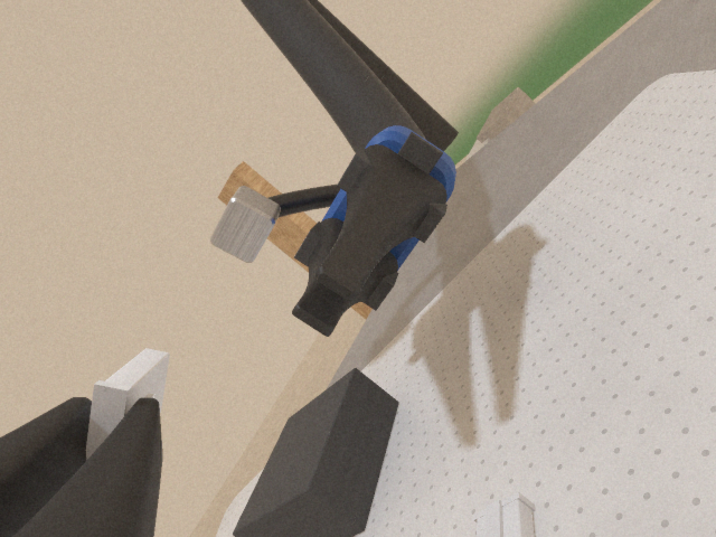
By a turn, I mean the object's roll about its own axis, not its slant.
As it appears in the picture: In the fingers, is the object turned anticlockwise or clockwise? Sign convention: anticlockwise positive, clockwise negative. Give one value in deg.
-11
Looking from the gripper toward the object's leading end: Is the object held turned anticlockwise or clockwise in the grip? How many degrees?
Clockwise, 11°
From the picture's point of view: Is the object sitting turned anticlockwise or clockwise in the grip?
Clockwise
